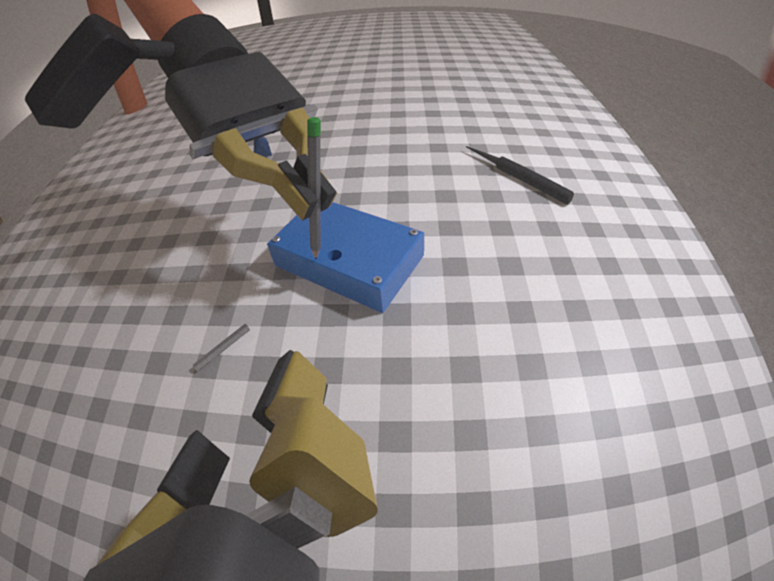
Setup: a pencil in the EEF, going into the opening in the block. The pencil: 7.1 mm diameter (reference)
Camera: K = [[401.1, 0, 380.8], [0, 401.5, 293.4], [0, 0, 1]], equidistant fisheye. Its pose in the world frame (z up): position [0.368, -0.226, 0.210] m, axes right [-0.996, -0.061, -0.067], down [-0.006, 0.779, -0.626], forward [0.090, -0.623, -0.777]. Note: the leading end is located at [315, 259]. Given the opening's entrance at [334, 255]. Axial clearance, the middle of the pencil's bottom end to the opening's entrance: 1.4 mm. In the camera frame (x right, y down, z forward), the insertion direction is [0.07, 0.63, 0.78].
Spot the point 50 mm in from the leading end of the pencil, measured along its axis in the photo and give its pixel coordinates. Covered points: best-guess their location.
[314, 193]

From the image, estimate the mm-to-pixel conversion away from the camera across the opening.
1.1

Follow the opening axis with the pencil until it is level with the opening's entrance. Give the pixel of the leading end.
[316, 260]

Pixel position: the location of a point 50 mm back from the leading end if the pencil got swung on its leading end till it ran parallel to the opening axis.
[300, 198]

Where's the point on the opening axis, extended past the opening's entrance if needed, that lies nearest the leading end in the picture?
[334, 253]

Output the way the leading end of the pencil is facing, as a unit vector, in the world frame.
[0.15, 0.11, -0.98]

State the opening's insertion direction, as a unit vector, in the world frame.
[0.00, 0.00, -1.00]

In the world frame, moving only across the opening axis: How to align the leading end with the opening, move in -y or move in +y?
-y

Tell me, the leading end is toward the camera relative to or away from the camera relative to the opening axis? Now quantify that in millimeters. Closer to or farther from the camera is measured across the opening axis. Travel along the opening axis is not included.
toward, 1 mm

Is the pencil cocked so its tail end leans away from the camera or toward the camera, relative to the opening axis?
away

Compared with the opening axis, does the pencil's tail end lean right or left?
right

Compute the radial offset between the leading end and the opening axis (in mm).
13 mm
